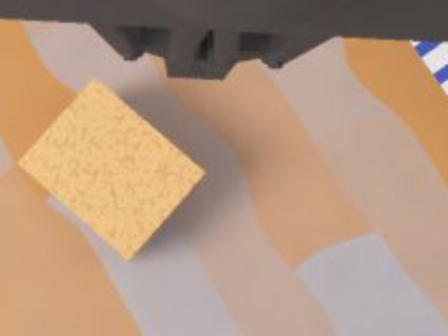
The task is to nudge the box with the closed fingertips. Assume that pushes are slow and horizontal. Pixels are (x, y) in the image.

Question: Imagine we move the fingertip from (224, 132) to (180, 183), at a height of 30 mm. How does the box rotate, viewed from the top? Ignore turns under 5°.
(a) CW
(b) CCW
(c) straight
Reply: a
